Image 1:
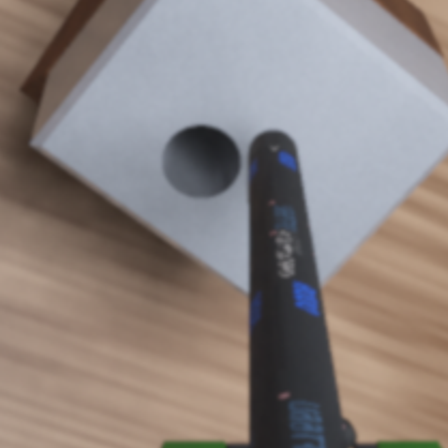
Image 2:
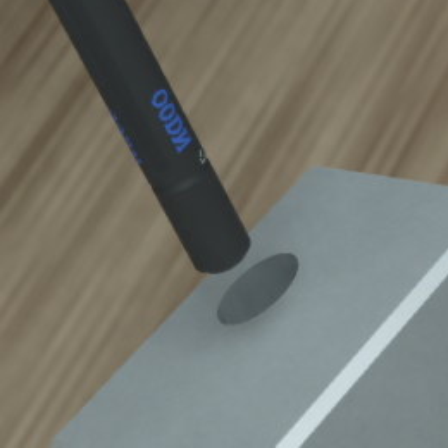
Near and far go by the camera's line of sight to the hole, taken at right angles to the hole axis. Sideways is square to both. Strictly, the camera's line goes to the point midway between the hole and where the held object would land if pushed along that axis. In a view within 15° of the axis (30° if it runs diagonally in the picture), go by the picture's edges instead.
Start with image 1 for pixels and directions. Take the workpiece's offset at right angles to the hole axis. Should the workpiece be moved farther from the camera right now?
Yes
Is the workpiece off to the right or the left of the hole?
It's off to the right.
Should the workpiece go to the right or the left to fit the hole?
It should go to the left.
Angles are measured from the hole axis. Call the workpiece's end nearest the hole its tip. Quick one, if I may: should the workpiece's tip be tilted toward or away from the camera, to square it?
Toward
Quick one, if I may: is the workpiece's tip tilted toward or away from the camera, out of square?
Away
